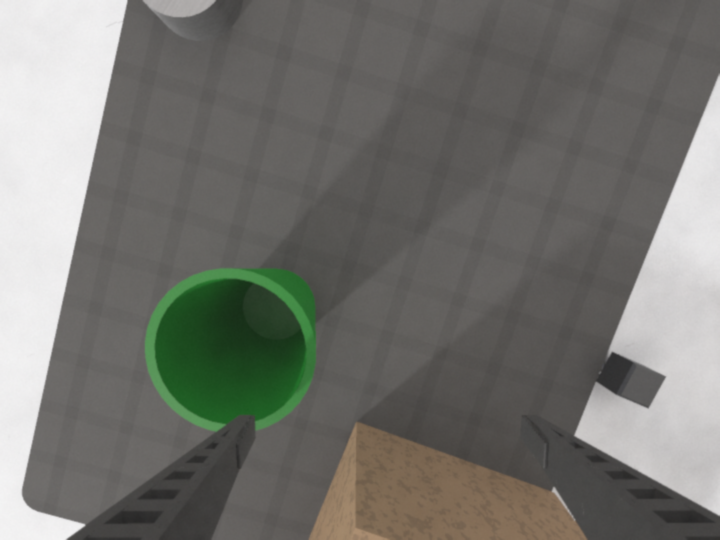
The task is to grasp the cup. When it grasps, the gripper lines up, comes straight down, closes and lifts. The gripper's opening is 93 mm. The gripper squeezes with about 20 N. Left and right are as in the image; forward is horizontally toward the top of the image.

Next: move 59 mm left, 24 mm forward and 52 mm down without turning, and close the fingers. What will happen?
It's held firmly, and lifts cleanly.

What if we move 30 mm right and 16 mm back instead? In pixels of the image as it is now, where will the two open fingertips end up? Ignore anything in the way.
(340, 469) and (601, 469)

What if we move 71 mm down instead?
(291, 355) and (463, 356)

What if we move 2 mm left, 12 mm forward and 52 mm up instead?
(177, 506) and (623, 506)

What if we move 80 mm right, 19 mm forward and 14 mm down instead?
(473, 358) and (715, 358)

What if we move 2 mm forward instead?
(255, 422) and (520, 422)

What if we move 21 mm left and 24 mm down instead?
(221, 395) and (446, 395)

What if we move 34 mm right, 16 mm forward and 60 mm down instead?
(354, 331) and (537, 332)

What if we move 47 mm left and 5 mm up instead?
(111, 434) and (387, 434)
